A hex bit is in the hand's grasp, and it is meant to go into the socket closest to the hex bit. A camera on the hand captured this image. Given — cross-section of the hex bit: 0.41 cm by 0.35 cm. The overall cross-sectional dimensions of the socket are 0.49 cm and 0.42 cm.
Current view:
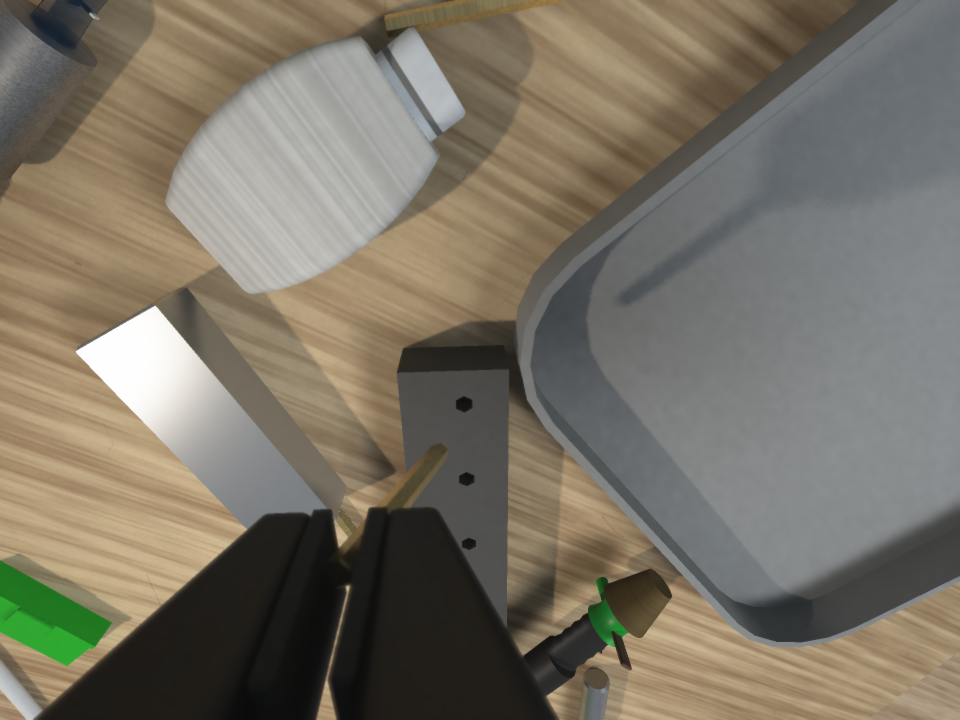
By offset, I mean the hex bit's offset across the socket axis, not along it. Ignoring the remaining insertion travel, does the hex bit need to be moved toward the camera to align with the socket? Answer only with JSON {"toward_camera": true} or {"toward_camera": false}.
{"toward_camera": false}

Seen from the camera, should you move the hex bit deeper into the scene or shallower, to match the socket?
Deeper

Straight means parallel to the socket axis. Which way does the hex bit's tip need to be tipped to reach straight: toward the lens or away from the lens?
Toward the lens, by 15°.

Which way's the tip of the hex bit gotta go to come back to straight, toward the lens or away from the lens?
Toward

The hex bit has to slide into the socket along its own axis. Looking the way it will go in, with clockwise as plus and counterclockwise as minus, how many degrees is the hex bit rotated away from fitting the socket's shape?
+9°

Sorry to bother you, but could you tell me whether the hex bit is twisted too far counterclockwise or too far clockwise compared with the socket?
Clockwise

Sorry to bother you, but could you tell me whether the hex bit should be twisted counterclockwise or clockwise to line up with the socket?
Counterclockwise

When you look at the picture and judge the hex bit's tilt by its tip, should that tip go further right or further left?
The tip should go further left.

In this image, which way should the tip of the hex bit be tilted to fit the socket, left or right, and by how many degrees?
Left, 14 degrees

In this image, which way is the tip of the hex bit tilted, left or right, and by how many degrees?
Right, 14 degrees

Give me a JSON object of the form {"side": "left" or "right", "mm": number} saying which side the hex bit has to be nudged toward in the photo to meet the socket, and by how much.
{"side": "right", "mm": 5.4}
